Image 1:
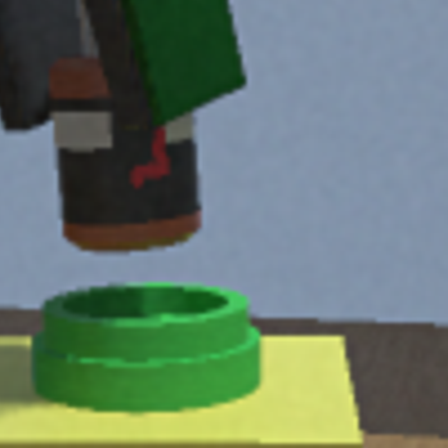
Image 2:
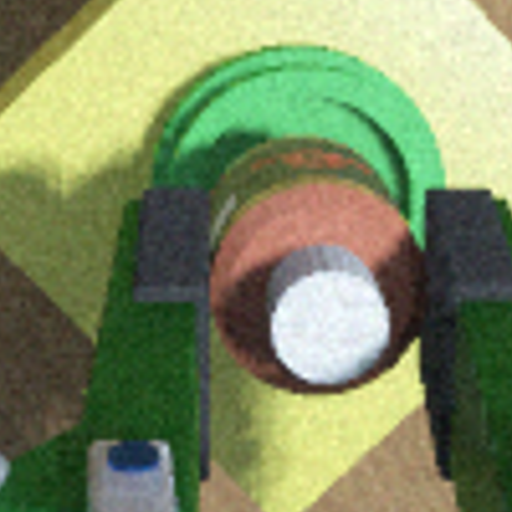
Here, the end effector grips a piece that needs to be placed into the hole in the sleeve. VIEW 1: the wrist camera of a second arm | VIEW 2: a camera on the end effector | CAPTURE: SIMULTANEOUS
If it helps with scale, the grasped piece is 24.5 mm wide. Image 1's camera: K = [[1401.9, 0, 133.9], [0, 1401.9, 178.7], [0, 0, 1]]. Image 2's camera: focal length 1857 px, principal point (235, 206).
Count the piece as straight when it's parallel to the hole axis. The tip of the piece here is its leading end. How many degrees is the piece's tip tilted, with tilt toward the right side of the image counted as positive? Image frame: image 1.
3°
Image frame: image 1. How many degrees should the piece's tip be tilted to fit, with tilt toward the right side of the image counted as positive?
-3°
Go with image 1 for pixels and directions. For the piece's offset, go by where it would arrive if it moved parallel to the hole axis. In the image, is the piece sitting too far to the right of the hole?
No
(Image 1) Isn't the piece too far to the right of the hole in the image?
No
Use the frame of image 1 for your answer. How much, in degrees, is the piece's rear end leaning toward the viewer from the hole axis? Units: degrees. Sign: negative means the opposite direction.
1
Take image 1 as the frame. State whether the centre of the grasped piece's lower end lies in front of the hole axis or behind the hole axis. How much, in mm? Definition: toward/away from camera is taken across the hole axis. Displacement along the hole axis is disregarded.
Behind, 1 mm
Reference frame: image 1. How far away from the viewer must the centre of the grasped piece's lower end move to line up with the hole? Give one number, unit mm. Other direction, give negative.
-1
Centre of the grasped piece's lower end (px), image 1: (133, 241)
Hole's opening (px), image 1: (145, 302)
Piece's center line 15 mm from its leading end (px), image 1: (126, 157)
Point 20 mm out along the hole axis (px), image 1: (142, 189)
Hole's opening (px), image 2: (303, 204)
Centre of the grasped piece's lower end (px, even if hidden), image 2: (299, 226)
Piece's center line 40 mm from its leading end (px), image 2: (326, 314)
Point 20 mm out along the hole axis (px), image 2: (320, 232)
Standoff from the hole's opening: 11 mm
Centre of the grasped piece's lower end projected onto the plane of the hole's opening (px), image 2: (291, 211)
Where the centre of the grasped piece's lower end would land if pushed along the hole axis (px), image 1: (135, 301)
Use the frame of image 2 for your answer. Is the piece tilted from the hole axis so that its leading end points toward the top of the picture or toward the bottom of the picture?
Up
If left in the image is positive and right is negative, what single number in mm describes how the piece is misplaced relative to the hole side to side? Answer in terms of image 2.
+2 mm
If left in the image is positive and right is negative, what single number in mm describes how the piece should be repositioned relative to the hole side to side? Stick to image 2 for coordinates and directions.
-2 mm
